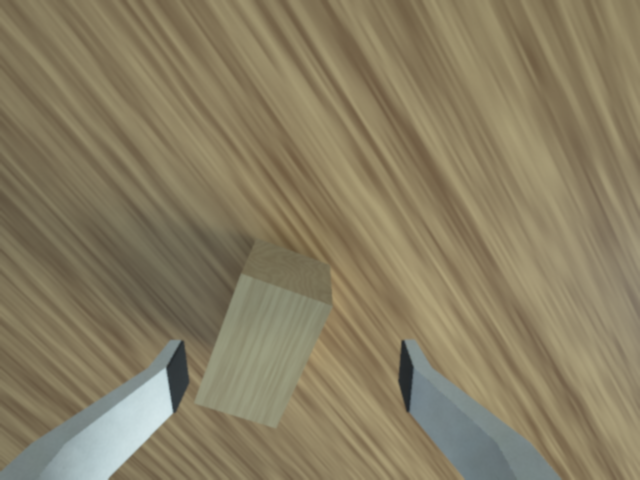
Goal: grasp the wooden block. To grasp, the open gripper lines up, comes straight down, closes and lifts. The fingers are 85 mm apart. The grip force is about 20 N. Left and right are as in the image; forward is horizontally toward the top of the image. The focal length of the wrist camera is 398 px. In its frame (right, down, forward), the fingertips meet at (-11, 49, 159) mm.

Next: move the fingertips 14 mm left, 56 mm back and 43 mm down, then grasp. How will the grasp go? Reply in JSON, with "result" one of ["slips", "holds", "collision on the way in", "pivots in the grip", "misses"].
{"result": "slips"}
